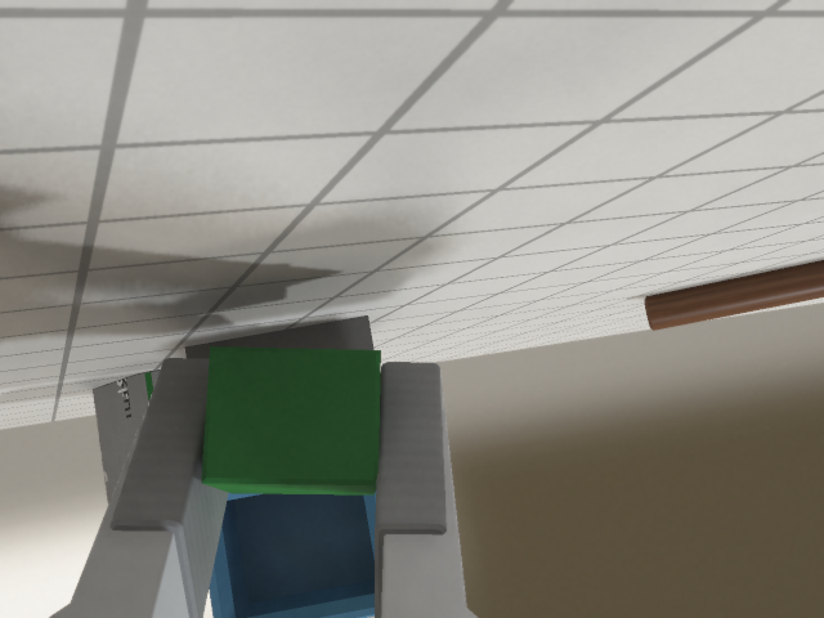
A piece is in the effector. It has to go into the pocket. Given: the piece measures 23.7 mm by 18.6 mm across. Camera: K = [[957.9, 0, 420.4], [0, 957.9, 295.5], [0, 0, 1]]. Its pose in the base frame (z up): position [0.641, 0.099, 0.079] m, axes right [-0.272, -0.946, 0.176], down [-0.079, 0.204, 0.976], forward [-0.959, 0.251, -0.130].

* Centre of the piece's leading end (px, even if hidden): [305, 438]
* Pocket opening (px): [297, 548]
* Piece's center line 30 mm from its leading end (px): [294, 417]
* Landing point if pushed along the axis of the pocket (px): [309, 437]
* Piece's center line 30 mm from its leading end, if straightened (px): [287, 440]
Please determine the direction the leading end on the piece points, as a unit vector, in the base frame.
[-0.93, 0.35, 0.10]
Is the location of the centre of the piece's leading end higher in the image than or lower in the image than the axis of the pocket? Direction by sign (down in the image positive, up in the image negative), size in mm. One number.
-19.3
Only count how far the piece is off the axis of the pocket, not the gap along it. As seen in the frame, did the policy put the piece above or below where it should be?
Above
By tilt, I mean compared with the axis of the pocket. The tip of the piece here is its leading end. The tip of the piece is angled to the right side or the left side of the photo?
It is angled to the left side.
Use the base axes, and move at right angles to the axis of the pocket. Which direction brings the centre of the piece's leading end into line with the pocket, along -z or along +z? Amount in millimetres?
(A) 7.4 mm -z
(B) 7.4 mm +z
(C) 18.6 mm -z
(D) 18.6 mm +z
D
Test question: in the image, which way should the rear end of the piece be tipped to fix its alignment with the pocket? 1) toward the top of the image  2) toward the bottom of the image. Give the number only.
2
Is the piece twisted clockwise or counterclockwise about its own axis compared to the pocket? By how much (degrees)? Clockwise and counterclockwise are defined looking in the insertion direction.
Clockwise, 11 degrees
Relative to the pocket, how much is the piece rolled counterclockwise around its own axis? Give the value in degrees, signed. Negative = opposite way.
-11
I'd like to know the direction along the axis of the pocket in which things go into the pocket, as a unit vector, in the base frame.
[-0.95, 0.31, 0.00]
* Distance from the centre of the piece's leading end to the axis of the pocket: 19.4 mm
